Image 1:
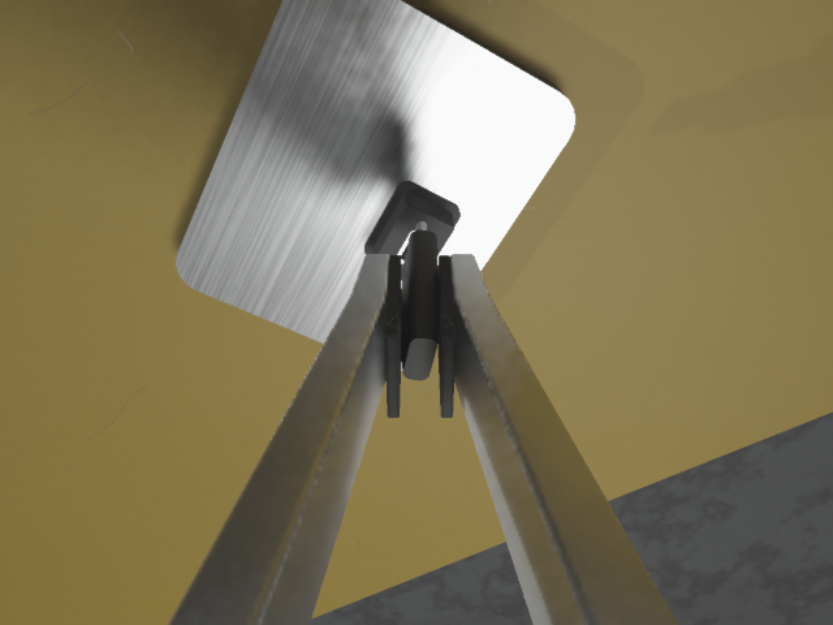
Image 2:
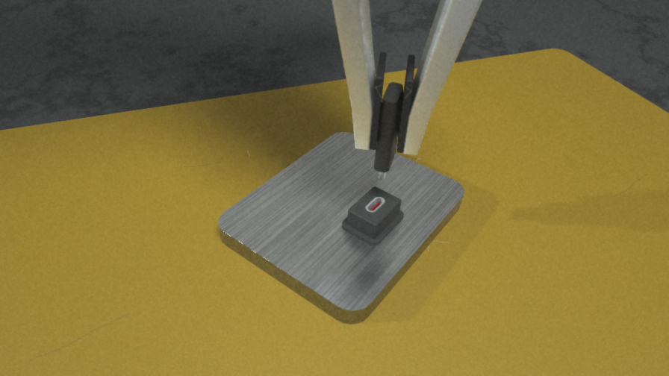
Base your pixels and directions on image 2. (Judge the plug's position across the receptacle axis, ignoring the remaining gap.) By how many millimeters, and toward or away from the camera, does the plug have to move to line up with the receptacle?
8.3 mm toward the camera.
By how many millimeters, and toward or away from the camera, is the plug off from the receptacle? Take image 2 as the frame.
8.3 mm away from the camera.
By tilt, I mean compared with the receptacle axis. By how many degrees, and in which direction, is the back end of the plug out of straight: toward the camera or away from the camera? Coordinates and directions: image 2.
9°, toward the camera
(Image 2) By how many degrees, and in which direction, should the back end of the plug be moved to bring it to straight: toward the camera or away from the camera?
9°, away from the camera
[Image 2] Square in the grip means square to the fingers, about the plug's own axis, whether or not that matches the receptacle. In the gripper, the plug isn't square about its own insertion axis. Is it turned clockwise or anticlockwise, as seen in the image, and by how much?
clockwise, 10°
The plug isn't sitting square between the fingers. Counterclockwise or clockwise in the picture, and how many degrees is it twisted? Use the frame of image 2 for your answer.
Clockwise, 10°
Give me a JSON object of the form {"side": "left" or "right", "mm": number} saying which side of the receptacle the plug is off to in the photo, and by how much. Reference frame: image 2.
{"side": "right", "mm": 1.3}
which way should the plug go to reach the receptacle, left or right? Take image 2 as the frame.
left
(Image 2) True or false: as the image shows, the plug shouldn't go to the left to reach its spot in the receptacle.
False
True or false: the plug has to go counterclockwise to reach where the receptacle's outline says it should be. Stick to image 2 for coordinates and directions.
False.
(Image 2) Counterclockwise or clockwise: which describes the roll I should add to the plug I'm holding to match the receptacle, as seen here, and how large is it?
Clockwise, 18°.
